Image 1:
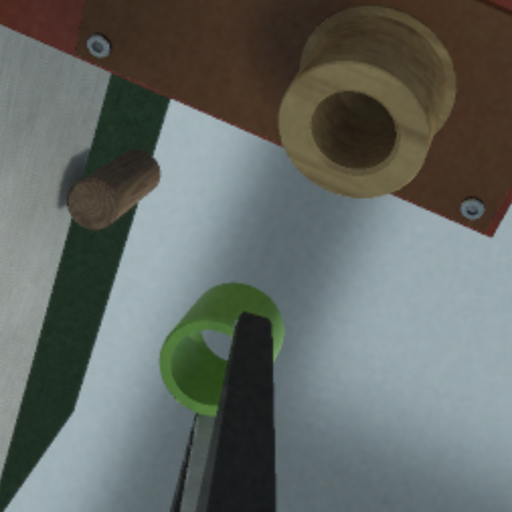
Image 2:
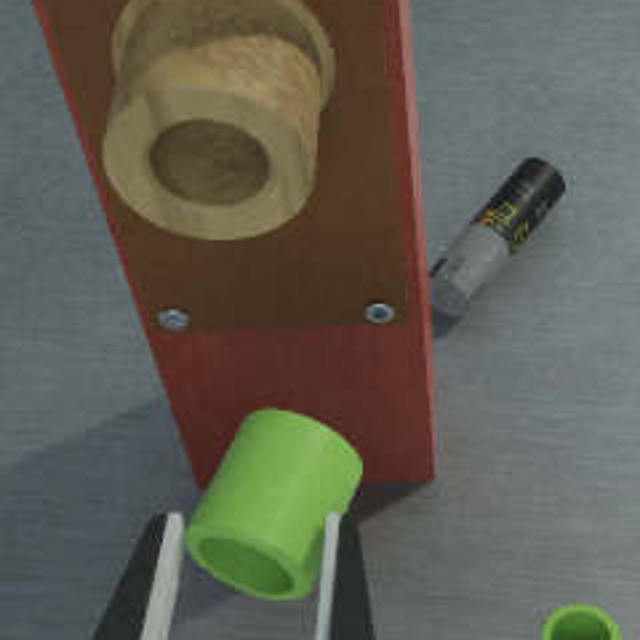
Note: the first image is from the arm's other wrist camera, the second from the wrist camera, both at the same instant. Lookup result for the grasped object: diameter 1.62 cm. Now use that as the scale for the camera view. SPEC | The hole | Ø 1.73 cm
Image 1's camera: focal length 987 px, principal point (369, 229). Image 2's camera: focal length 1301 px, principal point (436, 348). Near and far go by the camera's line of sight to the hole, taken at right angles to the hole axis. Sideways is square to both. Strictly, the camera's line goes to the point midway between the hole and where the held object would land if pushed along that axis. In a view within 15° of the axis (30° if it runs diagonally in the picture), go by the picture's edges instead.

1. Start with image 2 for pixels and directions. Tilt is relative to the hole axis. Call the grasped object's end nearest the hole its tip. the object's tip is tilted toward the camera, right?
yes
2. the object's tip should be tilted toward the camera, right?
no
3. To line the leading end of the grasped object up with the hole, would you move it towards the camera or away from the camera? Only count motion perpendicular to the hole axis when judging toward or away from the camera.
Towards
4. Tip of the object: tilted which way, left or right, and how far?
19.3° to the right
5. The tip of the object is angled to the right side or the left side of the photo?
It is angled to the right side.
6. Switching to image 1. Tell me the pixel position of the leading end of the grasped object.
(236, 328)
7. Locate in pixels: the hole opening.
(352, 133)
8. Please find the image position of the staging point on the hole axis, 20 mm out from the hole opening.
(327, 185)
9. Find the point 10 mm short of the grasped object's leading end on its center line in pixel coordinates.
(221, 350)
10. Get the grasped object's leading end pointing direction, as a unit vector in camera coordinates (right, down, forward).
[0.10, -0.25, 0.96]
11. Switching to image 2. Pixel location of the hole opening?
(209, 169)
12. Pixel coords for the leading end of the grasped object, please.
(302, 449)
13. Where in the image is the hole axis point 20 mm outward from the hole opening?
(194, 272)
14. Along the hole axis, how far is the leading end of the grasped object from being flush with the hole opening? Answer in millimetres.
47 mm
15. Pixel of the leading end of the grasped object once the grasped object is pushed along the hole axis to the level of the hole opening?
(320, 186)
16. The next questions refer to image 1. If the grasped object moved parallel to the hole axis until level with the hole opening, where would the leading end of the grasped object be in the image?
(308, 185)
